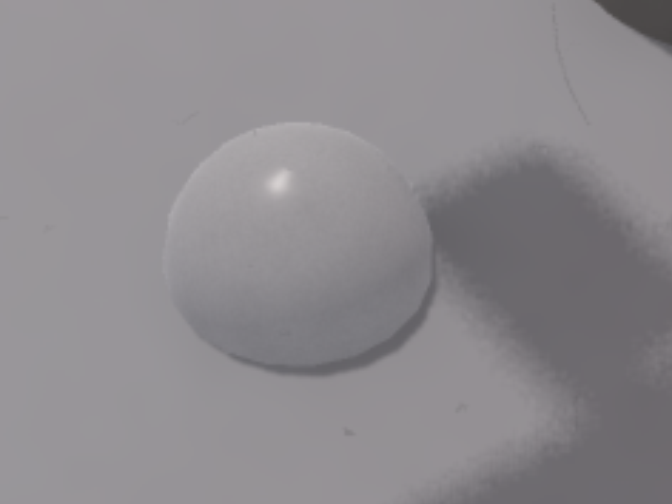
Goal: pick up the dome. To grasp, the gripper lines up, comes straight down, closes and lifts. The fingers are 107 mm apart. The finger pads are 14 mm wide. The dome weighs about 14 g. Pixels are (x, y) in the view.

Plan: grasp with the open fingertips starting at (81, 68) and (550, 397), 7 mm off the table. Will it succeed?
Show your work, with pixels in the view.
Way in: clear.
The fingers overlap it by 15 mm from their tips.
Width at the pads: 41 mm
Once gripped, the pads press on it about 20° from head-on.
Weight: about 14 g
Center of mass: (297, 224), 2 mm horizontally from the middle of where it's gripped
The pads can hold that.
Answer: Yes.
